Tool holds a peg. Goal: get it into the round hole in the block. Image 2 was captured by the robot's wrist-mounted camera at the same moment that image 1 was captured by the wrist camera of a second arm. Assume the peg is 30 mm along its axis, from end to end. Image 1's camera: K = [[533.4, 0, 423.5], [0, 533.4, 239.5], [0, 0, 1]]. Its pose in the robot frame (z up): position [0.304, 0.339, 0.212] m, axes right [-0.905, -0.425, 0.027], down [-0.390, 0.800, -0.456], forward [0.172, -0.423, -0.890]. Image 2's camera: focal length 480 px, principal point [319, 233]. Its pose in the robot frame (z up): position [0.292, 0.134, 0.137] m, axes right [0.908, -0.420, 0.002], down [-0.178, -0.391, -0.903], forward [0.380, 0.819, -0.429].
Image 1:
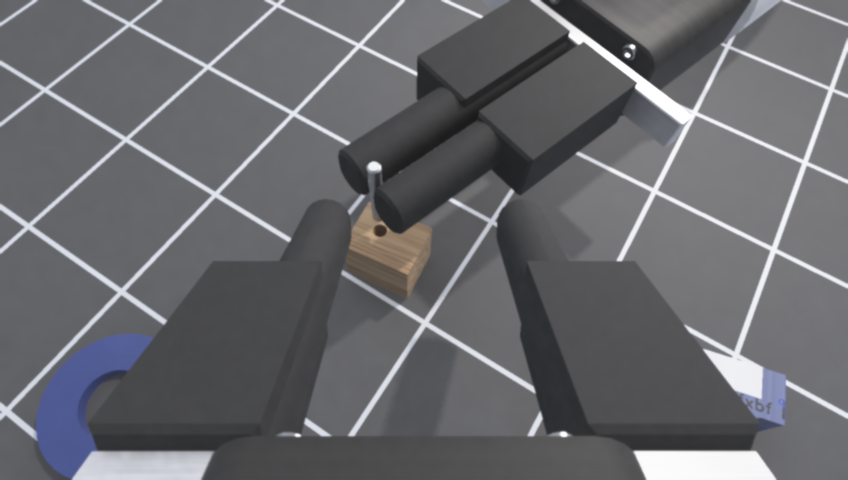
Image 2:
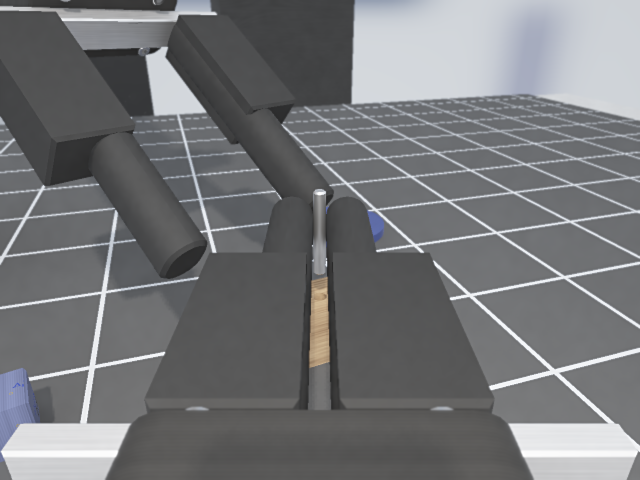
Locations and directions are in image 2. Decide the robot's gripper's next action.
It's lined up and straight, so push it straight in.
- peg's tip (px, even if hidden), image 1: [378, 217]
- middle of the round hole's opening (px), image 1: [380, 230]
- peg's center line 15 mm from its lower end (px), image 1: [376, 193]
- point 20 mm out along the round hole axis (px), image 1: [377, 201]
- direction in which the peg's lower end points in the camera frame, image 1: [-0.03, 0.45, 0.89]
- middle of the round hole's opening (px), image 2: [319, 296]
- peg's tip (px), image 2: [319, 272]
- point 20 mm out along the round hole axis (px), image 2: [319, 245]
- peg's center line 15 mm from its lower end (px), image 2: [319, 233]
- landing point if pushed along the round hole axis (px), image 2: [319, 296]
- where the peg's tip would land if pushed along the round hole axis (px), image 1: [380, 230]
